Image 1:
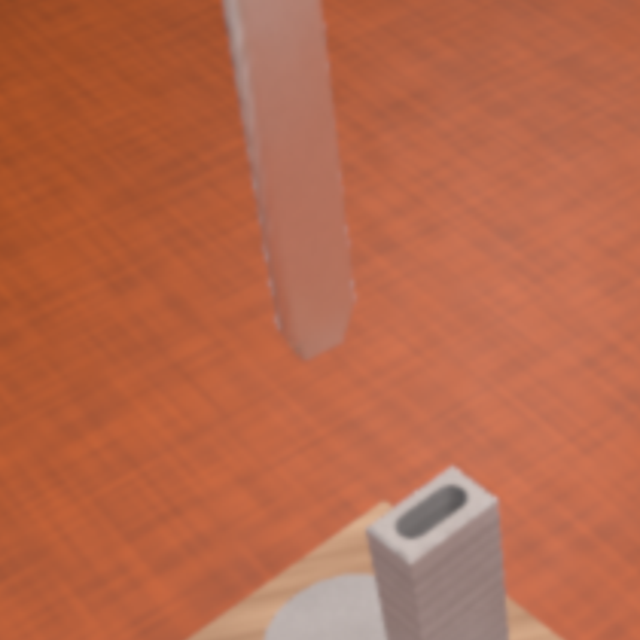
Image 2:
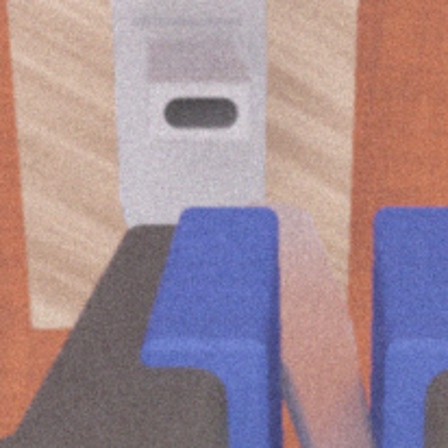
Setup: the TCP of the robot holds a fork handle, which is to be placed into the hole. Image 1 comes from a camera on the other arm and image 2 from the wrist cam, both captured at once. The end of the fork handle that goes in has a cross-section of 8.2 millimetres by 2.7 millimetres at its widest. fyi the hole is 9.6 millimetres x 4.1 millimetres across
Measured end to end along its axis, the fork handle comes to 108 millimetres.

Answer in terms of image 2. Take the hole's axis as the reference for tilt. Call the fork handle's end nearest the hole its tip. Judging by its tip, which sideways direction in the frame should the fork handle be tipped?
Left
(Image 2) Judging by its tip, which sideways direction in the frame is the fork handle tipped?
Right
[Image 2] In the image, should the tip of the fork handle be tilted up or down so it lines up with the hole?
up
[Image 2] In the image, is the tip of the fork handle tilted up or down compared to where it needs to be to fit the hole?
down
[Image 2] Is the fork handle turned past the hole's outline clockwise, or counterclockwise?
clockwise
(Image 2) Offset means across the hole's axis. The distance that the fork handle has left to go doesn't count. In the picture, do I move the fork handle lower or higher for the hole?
Move it higher in the picture.
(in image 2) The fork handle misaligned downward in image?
Yes
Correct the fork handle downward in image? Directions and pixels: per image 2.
No
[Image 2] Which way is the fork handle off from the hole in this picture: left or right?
right
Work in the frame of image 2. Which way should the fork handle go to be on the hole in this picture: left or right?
left
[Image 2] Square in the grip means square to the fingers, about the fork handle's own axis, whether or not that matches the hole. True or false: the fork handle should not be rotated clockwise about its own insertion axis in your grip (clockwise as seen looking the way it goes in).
True
